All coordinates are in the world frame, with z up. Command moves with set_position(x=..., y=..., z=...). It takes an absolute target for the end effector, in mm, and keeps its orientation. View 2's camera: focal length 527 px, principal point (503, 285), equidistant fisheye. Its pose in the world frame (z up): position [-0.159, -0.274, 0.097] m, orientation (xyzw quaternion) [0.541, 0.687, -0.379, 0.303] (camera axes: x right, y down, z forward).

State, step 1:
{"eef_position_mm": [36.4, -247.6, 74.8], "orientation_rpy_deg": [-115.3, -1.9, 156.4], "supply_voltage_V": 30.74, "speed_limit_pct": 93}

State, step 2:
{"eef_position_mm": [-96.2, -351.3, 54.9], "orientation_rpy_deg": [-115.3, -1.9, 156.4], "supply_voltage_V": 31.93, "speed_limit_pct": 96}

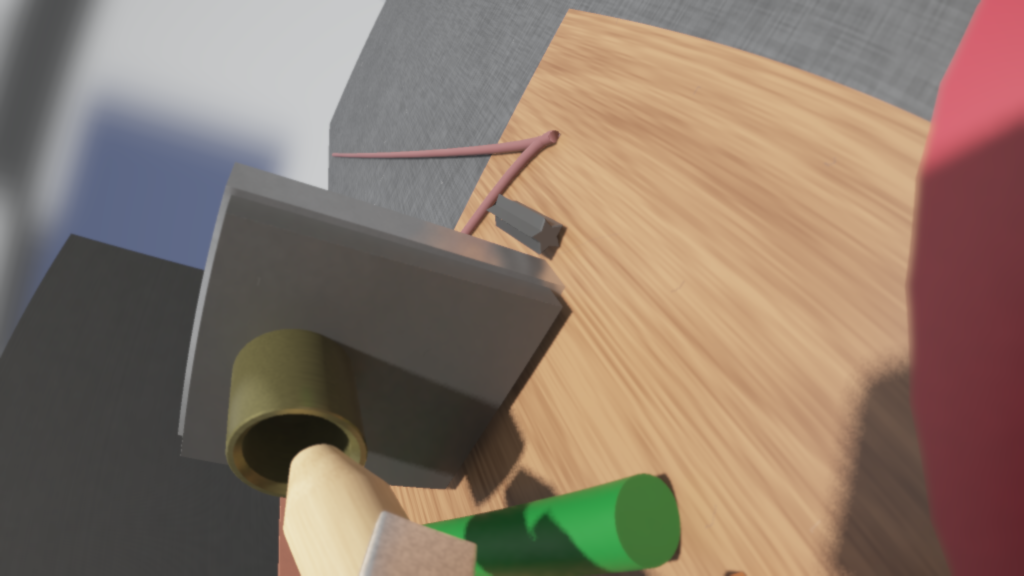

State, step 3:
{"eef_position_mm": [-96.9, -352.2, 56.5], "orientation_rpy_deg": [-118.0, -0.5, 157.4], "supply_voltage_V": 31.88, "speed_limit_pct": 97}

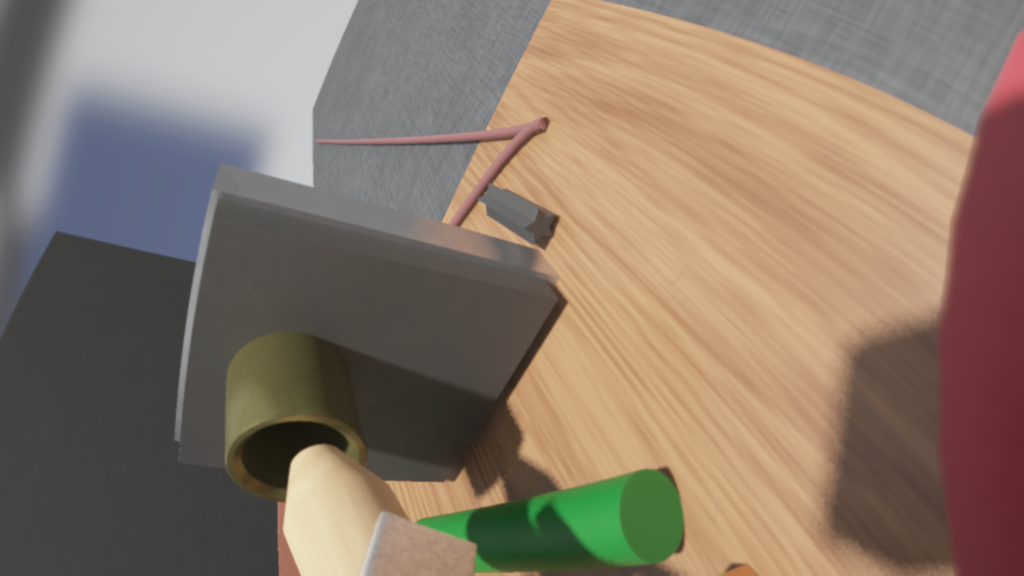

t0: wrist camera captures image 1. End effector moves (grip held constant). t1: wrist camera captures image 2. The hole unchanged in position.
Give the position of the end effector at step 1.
[36.4, -247.6, 74.8]

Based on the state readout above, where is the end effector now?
[-96.9, -352.2, 56.5]

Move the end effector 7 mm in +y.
set_position(x=-96.9, y=-345.2, z=56.5)

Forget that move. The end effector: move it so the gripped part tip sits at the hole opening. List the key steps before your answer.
Now at [-96.9, -352.2, 56.5]
Move by [2.5, -4.0, 3.4]
x: -96.9 + 2.5 = -94.4
y: -352.2 - 4.0 = -356.2
z: 56.5 + 3.4 = 59.9
So: set_position(x=-94.4, y=-356.2, z=59.9)
